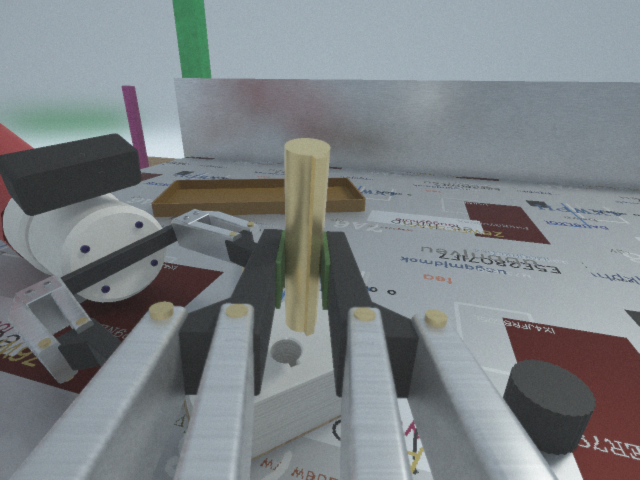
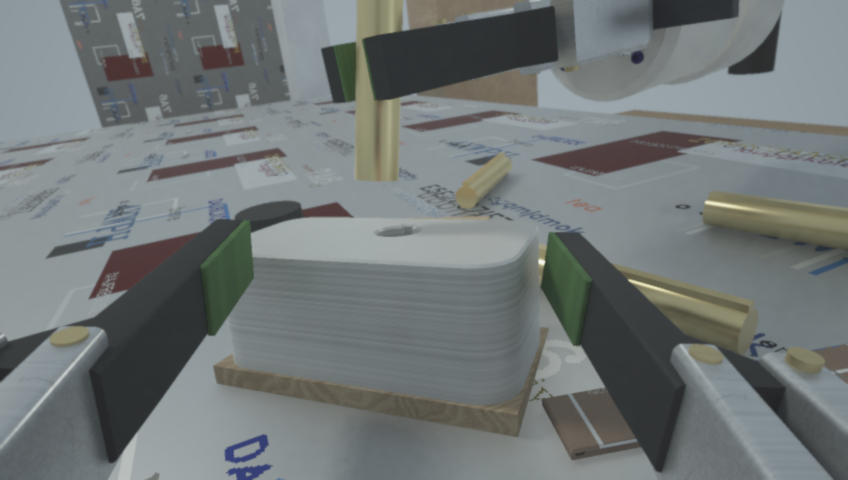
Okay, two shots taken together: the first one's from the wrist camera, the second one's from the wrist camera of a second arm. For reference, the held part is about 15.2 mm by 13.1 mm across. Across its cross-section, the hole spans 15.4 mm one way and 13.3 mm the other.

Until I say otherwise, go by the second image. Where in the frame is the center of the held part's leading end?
[376, 179]
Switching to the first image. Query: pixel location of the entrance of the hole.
[285, 349]
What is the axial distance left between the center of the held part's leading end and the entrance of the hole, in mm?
15.4 mm
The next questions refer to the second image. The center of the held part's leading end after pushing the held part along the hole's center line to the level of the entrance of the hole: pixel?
[381, 229]
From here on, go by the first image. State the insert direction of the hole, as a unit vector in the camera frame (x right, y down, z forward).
[-0.08, 0.87, 0.49]
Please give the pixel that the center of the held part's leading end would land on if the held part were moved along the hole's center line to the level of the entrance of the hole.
[299, 346]
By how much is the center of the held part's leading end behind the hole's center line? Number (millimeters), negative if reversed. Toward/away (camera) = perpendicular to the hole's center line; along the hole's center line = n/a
2.1
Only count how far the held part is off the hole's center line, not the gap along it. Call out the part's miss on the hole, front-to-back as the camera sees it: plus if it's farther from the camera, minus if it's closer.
+2.1 mm
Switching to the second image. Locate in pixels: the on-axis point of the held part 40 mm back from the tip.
[379, 38]
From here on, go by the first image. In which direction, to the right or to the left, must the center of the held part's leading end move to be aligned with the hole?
Left
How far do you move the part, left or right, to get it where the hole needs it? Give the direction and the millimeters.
5.6 mm left
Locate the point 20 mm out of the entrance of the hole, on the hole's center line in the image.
[287, 313]
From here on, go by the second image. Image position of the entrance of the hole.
[397, 230]
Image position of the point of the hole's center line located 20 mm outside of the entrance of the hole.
[392, 163]
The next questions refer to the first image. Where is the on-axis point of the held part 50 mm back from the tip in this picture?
[304, 216]
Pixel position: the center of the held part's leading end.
[301, 319]
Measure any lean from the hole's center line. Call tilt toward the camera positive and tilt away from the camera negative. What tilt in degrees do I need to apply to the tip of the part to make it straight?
+7°
